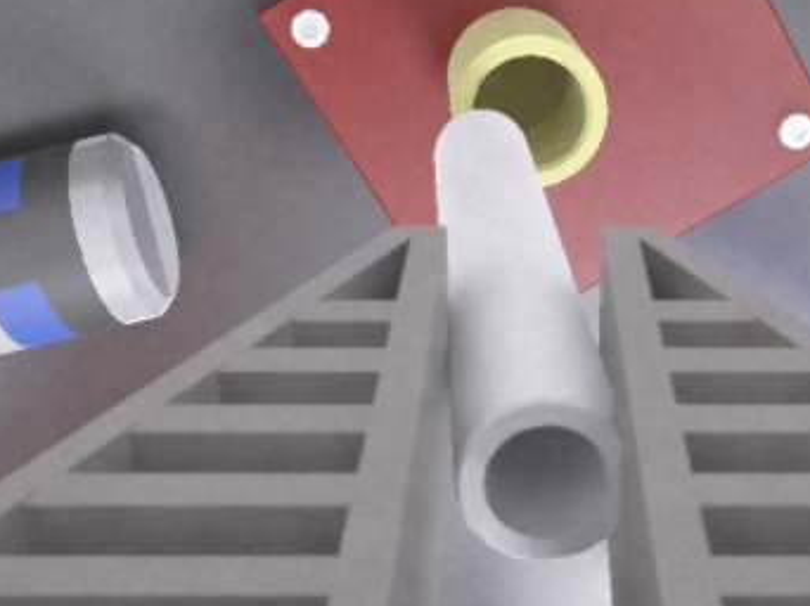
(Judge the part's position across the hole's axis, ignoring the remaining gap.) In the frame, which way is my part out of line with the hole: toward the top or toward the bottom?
bottom

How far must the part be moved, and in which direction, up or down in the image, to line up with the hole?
5 mm up

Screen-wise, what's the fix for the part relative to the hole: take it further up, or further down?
Take it further up on the screen.

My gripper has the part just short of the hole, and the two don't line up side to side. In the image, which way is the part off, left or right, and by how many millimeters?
Left, 6 mm

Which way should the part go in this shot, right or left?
It should go right.

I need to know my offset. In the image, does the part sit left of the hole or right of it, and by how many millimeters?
Left of it, 6 mm
